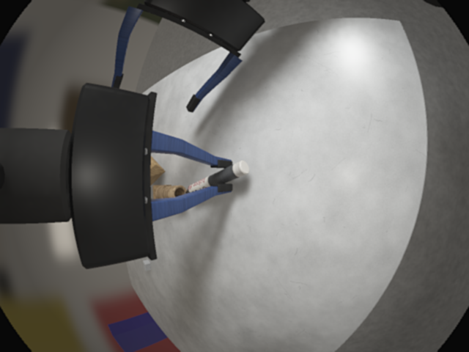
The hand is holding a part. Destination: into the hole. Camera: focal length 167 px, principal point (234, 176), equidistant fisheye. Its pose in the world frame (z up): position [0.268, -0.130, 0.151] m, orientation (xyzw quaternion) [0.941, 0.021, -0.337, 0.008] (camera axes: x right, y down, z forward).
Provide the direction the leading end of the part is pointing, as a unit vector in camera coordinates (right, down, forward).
[-0.73, 0.31, 0.61]
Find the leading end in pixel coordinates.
(184, 193)
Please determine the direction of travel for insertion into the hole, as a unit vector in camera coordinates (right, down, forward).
[-0.77, 0.08, 0.63]
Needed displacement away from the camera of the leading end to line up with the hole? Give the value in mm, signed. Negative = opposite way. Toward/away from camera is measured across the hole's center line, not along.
-3.5
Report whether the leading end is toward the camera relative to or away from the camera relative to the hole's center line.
away
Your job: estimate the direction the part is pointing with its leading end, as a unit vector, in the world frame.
[-0.94, -0.35, 0.00]
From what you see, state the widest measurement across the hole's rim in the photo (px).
13 px
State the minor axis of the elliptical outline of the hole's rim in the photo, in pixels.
10 px
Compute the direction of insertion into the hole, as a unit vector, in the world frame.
[-0.99, -0.12, 0.00]
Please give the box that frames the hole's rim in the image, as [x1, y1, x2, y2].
[175, 187, 185, 200]
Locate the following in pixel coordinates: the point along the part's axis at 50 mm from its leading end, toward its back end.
(206, 184)
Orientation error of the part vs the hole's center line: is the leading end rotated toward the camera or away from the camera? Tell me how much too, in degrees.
away, 1 degree
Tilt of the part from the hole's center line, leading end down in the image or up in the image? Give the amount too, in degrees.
down, 13 degrees
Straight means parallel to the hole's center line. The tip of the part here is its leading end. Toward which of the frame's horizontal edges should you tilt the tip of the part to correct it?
Toward the top edge
